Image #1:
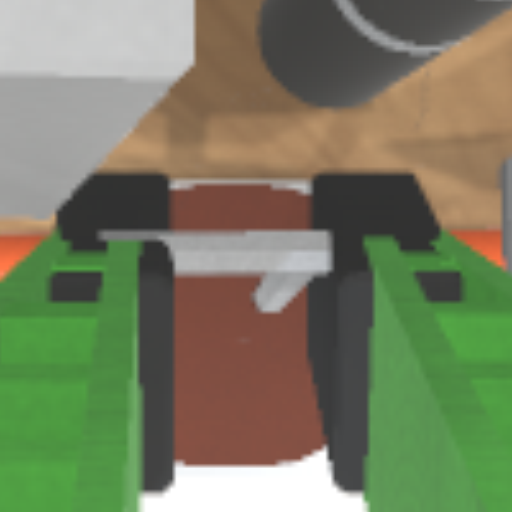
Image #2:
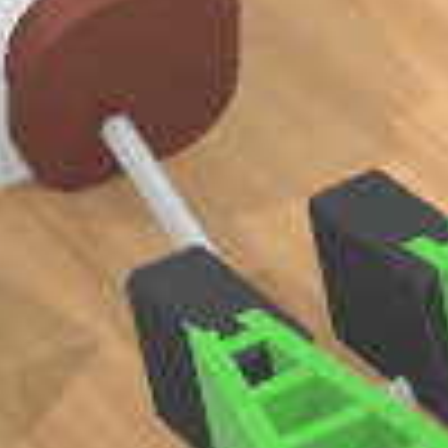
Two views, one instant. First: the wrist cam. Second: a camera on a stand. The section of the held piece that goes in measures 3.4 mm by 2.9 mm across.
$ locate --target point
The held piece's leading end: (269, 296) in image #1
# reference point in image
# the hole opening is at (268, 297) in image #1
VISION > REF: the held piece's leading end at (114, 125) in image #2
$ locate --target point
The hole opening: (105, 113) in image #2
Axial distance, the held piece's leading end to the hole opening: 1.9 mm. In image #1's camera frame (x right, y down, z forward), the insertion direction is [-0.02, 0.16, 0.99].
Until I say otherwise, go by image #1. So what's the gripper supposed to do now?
It's lined up and straight, so guide it straight in.
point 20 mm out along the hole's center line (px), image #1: (281, 280)
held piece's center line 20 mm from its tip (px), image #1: (283, 279)
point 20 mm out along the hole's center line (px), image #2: (195, 247)
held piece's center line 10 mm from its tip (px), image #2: (158, 191)
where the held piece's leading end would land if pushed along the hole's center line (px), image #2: (105, 112)
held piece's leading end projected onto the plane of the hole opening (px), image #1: (267, 298)
